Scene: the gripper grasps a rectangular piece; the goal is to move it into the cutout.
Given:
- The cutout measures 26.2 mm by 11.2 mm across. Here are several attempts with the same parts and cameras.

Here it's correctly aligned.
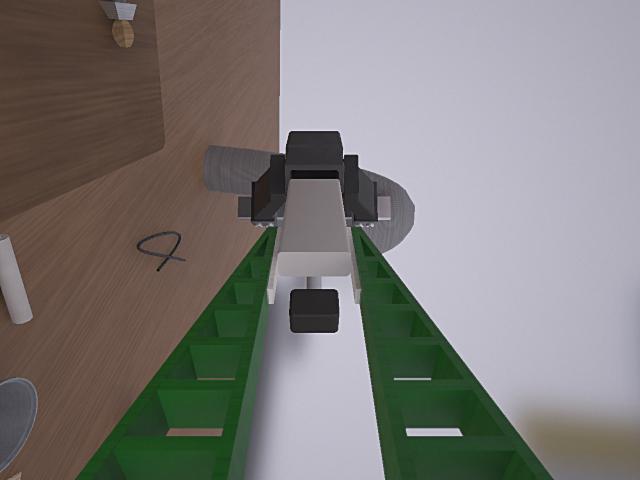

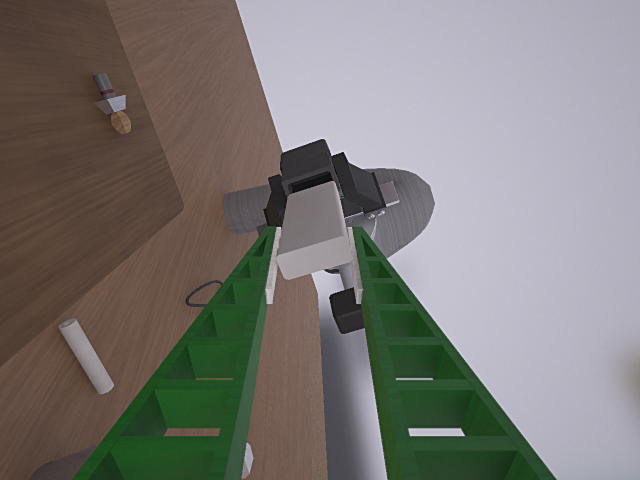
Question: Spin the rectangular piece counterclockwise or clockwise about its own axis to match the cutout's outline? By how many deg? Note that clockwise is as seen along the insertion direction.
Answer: counterclockwise, 0.2 degrees
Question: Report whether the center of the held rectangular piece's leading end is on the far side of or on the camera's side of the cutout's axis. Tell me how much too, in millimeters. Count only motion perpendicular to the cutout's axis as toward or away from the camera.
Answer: camera's side, 3.3 mm
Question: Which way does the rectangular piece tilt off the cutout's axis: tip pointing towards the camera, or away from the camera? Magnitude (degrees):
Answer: away, 2.6 degrees
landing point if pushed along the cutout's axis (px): (310, 180)
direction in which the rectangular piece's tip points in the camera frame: [-0.01, -0.42, 0.91]
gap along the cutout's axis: 27.3 mm

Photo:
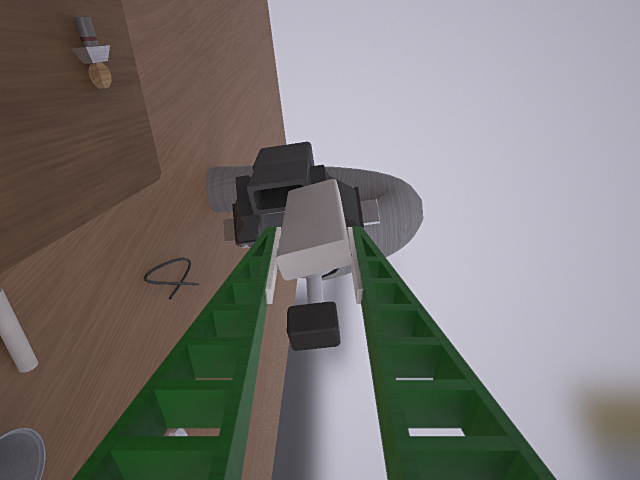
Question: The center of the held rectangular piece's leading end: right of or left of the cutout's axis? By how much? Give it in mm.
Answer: right, 17.3 mm
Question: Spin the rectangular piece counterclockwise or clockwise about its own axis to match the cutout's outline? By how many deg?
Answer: clockwise, 7.6 degrees
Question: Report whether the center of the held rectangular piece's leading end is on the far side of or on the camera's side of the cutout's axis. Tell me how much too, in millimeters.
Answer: camera's side, 4.5 mm
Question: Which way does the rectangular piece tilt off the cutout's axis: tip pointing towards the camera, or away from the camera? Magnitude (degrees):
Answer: away, 3.2 degrees
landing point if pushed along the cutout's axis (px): (314, 193)
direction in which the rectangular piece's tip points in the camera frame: [0.00, -0.46, 0.89]
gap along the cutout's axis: 1.4 mm

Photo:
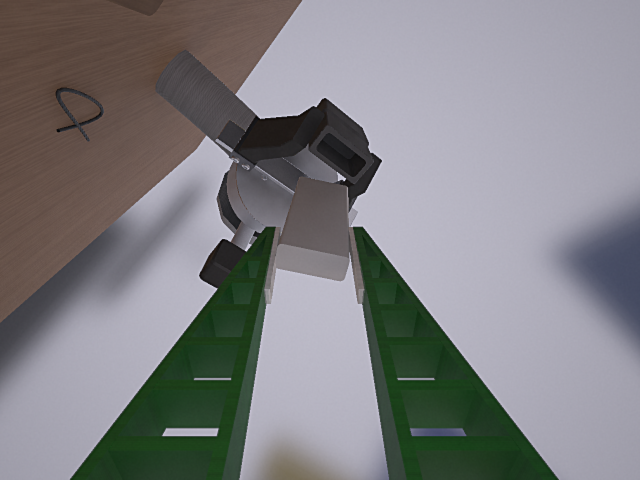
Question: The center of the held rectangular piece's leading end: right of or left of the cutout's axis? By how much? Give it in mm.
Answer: left, 11.8 mm
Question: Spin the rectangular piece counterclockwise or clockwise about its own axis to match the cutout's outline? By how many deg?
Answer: clockwise, 26.3 degrees
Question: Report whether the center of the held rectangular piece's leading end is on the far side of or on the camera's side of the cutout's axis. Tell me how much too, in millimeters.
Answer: far side, 12.7 mm
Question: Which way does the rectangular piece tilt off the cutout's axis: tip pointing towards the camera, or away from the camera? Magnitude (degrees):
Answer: away, 2.0 degrees
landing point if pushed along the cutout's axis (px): (321, 181)
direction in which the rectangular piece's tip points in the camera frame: [0.07, -0.49, 0.87]
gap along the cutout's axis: 12.5 mm

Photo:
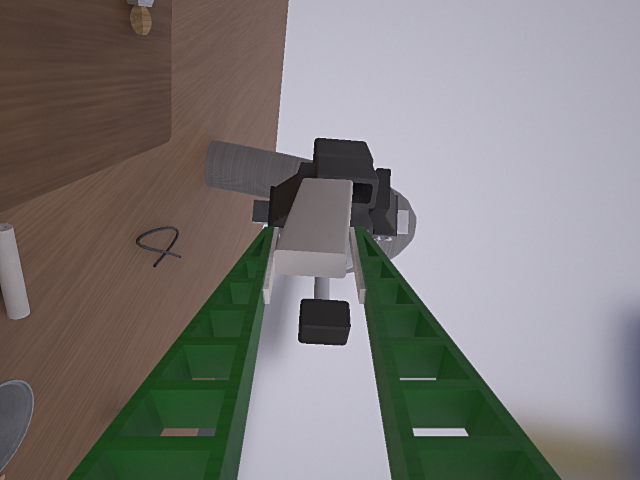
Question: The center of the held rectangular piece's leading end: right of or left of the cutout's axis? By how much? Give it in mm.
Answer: left, 9.5 mm
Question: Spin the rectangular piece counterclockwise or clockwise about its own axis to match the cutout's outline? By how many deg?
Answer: clockwise, 4.5 degrees
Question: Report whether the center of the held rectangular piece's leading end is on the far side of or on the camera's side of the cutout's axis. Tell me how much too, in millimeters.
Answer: camera's side, 4.7 mm
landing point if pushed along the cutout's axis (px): (327, 186)
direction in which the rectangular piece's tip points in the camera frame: [0.12, -0.51, 0.85]
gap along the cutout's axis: 2.7 mm

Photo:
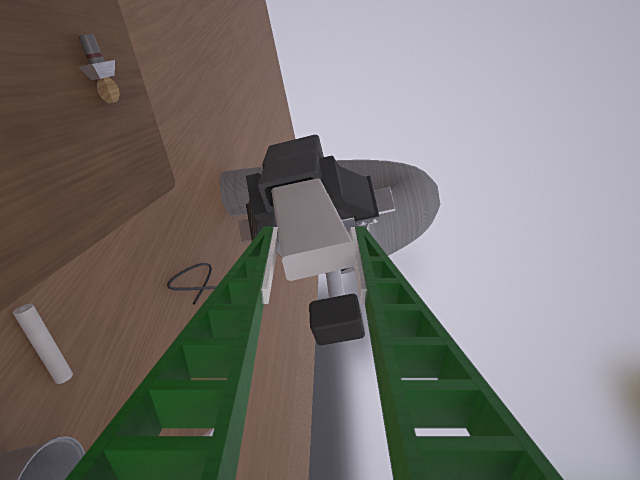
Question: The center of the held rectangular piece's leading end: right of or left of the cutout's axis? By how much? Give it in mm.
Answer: right, 3.3 mm
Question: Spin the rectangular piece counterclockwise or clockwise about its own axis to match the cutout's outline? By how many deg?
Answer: counterclockwise, 4.3 degrees
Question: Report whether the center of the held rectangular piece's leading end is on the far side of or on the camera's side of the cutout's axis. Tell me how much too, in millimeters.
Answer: camera's side, 1.2 mm
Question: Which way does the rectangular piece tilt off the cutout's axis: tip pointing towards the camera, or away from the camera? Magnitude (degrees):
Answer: away, 3.5 degrees
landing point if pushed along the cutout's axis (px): (297, 190)
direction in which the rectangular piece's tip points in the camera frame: [-0.15, -0.47, 0.87]
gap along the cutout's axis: 2.5 mm

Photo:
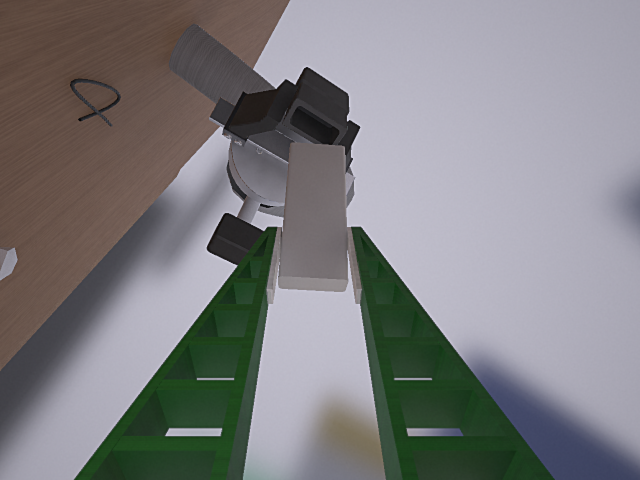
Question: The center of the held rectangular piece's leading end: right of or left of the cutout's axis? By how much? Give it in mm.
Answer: right, 3.1 mm
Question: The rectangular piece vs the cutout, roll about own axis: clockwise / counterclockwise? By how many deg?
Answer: counterclockwise, 26.2 degrees
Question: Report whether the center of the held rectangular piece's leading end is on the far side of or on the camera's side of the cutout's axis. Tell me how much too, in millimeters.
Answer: far side, 0.8 mm
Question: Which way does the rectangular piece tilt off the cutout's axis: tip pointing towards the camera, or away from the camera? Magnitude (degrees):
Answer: towards, 20.1 degrees
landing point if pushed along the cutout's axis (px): (320, 129)
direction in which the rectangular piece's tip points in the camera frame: [0.03, -0.84, 0.54]
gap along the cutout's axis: 30.5 mm

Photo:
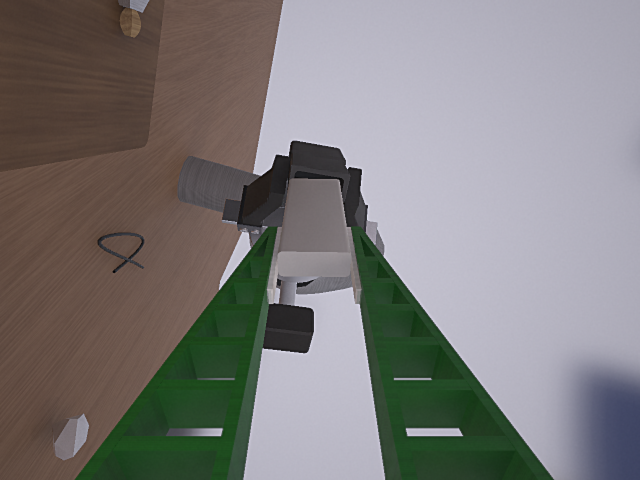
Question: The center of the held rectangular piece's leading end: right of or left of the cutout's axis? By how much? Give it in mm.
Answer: left, 2.4 mm
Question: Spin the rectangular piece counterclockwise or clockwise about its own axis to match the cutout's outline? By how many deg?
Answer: clockwise, 9.5 degrees
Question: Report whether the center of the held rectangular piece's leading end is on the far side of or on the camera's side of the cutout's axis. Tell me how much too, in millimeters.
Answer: camera's side, 0.9 mm
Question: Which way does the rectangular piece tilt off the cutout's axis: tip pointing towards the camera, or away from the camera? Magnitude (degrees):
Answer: towards, 5.5 degrees
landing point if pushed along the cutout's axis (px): (313, 183)
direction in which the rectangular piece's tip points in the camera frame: [0.00, -0.52, 0.86]
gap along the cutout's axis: 8.8 mm
